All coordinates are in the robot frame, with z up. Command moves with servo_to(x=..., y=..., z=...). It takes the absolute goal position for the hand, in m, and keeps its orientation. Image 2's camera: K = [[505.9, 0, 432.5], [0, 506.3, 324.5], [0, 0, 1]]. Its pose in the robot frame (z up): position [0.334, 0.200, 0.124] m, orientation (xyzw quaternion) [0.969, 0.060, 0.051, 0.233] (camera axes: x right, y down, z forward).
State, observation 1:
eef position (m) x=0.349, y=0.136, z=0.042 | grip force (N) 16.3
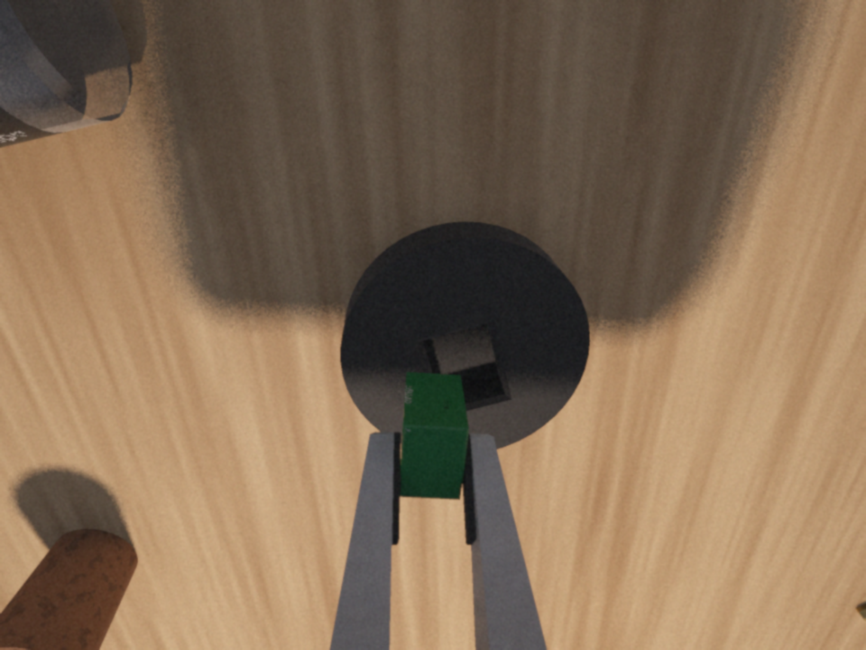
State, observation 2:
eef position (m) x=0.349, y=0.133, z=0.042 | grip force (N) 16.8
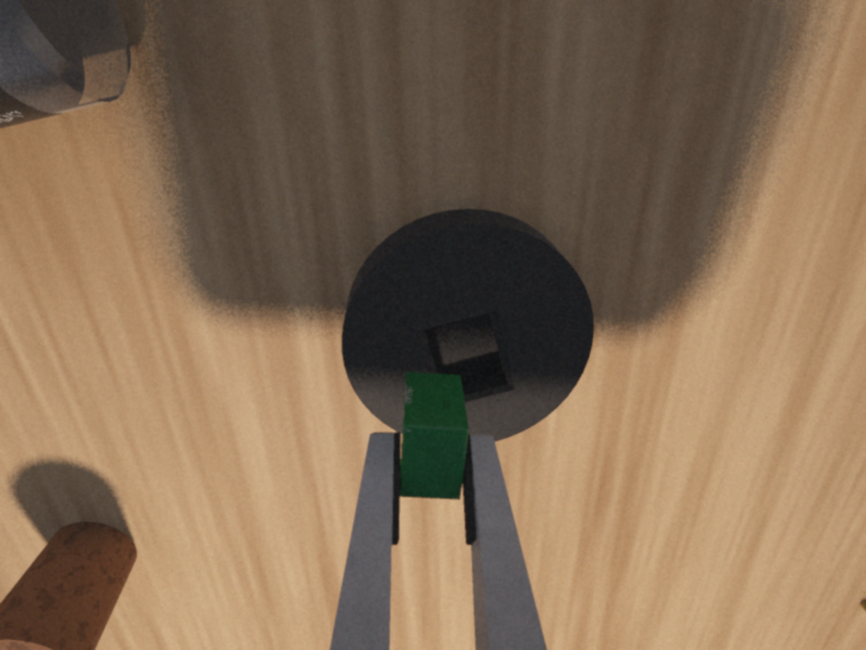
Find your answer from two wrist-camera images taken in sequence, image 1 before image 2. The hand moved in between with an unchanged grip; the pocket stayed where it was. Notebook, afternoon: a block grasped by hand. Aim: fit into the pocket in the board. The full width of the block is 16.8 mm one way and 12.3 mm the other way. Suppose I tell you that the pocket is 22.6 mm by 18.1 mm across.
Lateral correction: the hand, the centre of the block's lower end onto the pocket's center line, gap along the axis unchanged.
servo_to(x=0.359, y=0.137, z=0.042)
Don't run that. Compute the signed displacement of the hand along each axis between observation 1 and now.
x=0.000, y=-0.003, z=0.000
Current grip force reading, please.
16.8 N
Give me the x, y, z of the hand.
x=0.349, y=0.133, z=0.042
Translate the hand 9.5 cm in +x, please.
servo_to(x=0.444, y=0.133, z=0.042)
